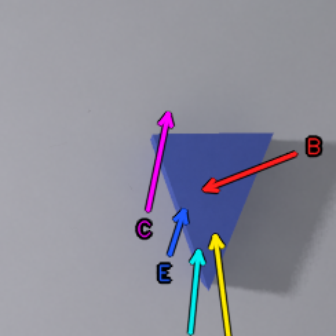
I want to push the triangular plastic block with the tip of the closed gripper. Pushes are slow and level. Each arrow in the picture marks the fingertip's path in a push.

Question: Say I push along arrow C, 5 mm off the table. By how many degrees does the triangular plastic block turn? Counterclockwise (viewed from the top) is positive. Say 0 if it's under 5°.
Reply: -24
